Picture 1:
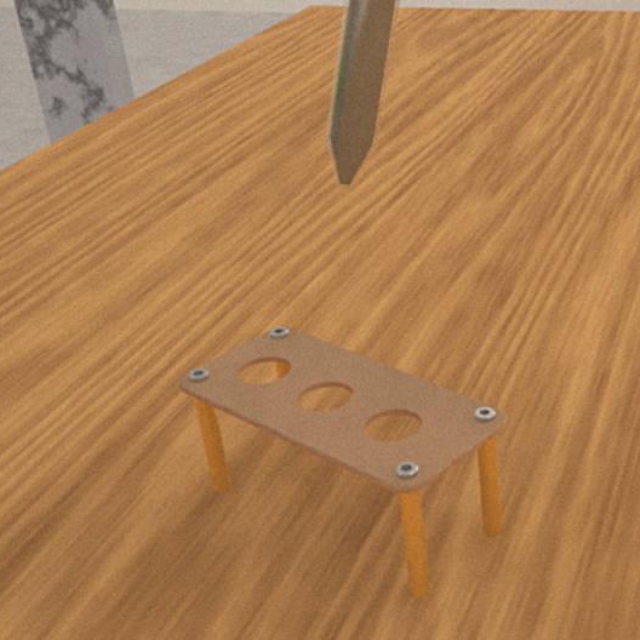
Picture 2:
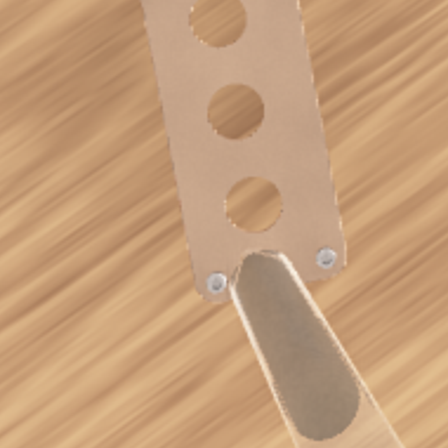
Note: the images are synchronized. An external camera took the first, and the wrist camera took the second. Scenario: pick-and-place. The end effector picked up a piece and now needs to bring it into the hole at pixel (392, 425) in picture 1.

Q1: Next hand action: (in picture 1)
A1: Tilt the piece's rear end 15° left and 3° to the near side, pivoting on its tip. Move the piece 0.43 cm right and 0.76 cm to the near side. Then push it straight in.
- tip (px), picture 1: (344, 186)
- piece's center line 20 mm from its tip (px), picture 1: (357, 98)
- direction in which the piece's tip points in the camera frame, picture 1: [-0.21, 0.90, 0.38]
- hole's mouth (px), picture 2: (253, 204)
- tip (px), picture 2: (249, 256)
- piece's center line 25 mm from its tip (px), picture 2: (286, 328)
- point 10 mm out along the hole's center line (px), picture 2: (253, 217)
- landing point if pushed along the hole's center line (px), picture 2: (254, 169)
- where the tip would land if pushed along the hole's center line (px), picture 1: (373, 410)
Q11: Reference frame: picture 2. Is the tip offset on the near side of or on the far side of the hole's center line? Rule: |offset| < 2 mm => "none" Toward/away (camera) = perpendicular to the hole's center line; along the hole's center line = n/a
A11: near side
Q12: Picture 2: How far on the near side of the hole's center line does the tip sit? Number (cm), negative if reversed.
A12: 0.87
